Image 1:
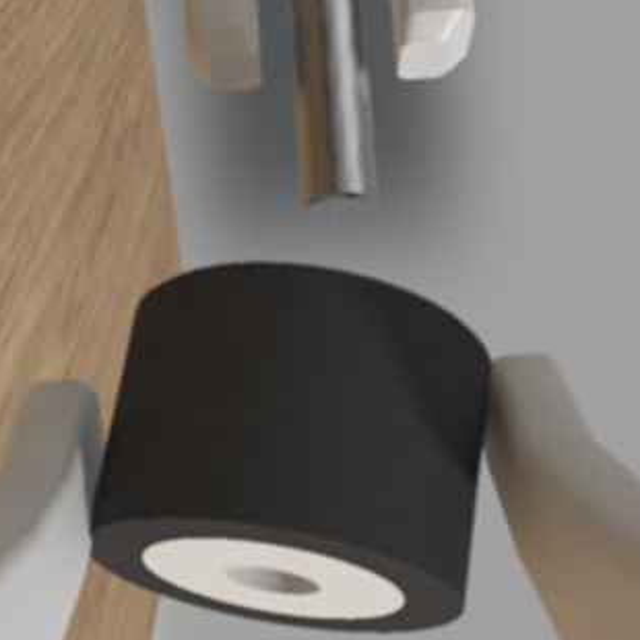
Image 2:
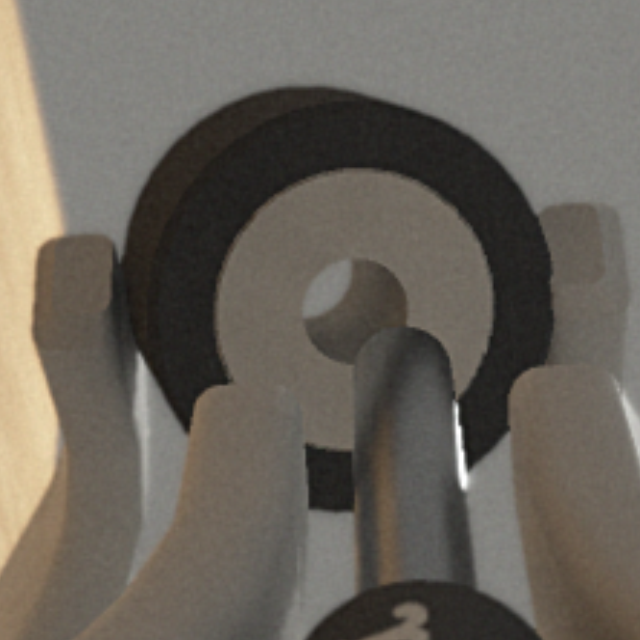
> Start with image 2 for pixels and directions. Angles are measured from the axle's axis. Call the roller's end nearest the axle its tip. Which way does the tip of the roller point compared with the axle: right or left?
Right

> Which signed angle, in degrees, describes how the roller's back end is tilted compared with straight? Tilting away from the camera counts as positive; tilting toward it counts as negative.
+10°

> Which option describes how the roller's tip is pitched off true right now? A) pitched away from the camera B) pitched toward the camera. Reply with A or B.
B

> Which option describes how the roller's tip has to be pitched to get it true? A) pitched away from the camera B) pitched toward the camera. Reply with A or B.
A

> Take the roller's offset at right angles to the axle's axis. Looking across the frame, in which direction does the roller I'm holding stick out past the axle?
To the left.

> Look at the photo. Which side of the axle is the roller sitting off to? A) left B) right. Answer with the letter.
A

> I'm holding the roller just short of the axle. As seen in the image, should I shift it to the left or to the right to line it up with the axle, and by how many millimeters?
To the right, 3 mm
